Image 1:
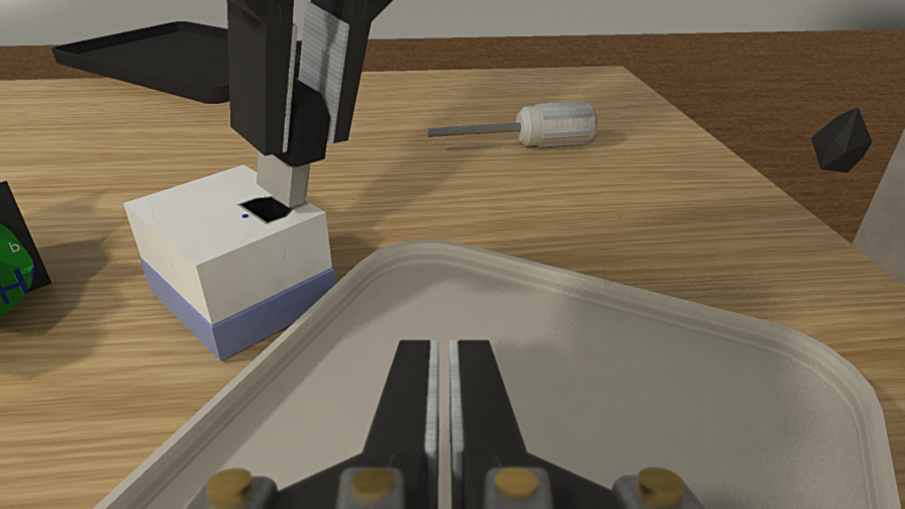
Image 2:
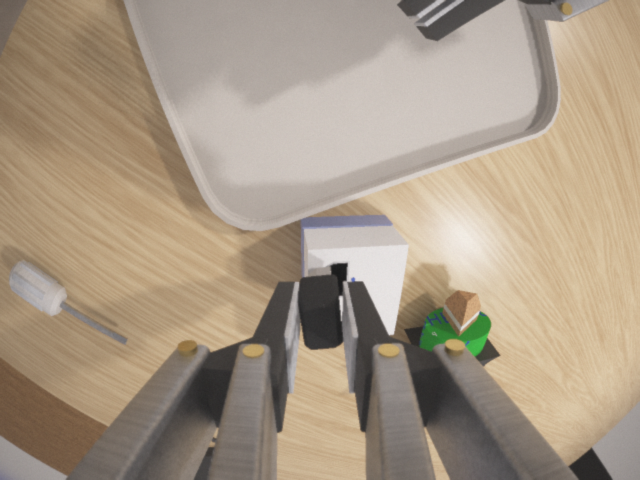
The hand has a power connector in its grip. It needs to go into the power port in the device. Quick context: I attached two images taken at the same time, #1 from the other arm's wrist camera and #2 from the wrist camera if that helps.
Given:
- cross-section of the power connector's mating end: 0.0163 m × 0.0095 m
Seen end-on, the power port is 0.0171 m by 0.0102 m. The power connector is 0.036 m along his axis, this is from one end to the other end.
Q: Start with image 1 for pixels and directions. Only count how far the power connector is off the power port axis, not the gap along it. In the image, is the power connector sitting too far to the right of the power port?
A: Yes
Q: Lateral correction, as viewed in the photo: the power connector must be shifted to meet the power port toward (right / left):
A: Left
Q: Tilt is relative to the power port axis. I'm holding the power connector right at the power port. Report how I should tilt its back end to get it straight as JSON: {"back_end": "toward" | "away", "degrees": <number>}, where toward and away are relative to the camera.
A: {"back_end": "away", "degrees": 6.4}
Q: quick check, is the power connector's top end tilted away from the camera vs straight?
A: no
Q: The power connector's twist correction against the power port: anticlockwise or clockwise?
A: The twist correction is clockwise.
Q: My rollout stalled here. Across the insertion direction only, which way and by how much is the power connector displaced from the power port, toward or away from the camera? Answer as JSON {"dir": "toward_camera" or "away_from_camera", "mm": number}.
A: {"dir": "away_from_camera", "mm": 3.1}
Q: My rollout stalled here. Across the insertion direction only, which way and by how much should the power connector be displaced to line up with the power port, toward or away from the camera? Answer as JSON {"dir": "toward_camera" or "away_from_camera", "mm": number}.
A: {"dir": "toward_camera", "mm": 3.1}
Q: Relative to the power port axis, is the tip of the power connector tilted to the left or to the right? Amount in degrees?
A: Left, 11.6 degrees
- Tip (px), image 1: (284, 192)
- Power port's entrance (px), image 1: (267, 208)
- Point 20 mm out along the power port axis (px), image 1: (257, 150)
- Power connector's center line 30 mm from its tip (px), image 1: (291, 106)
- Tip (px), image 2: (320, 285)
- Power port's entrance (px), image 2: (335, 280)
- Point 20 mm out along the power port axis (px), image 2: (344, 308)
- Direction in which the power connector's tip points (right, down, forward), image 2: [0.00, -0.25, 0.97]
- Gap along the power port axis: 0.34 cm
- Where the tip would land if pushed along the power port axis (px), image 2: (319, 281)
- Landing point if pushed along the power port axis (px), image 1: (285, 201)
